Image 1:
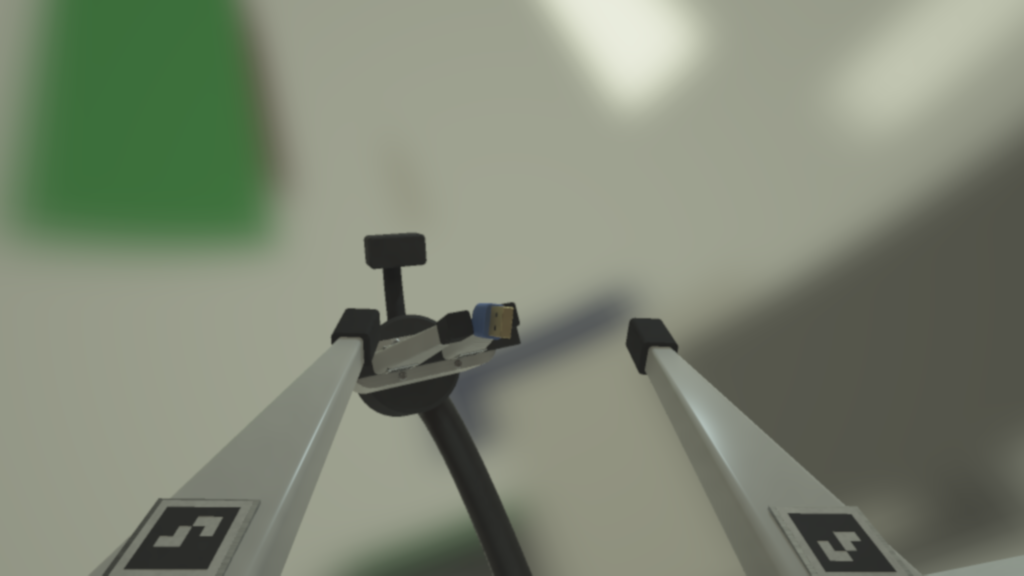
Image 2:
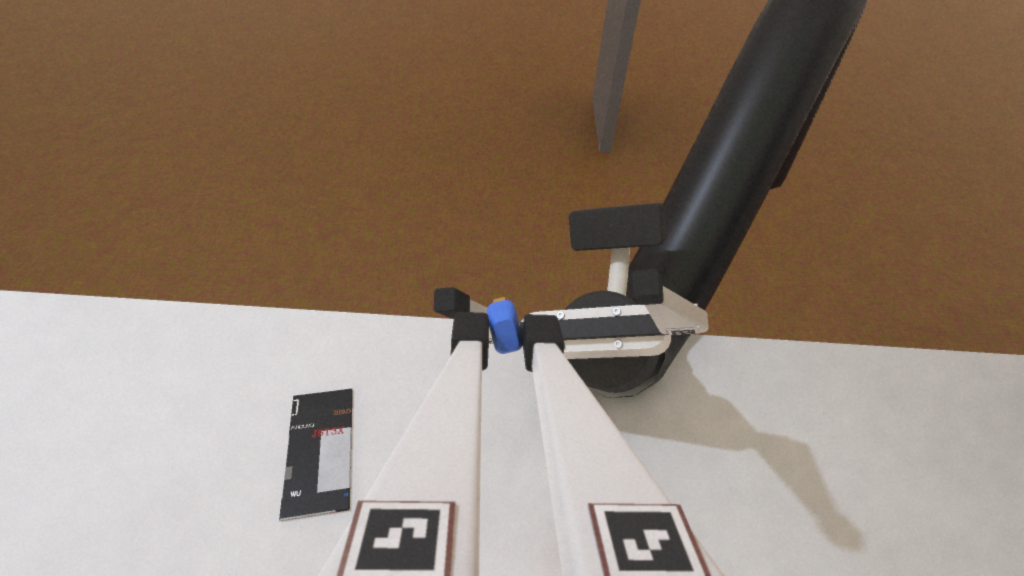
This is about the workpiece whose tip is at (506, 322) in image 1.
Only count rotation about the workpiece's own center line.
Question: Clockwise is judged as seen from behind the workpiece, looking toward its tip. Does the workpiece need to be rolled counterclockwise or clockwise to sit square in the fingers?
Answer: Clockwise
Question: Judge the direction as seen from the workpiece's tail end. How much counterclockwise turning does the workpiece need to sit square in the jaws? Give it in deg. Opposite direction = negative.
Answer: -16
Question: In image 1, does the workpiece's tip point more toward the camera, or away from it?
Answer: Toward
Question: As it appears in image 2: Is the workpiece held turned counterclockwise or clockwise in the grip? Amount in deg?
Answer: Counterclockwise, 16°
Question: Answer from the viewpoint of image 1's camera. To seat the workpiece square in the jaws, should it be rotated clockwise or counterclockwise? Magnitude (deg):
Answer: Counterclockwise, 16°
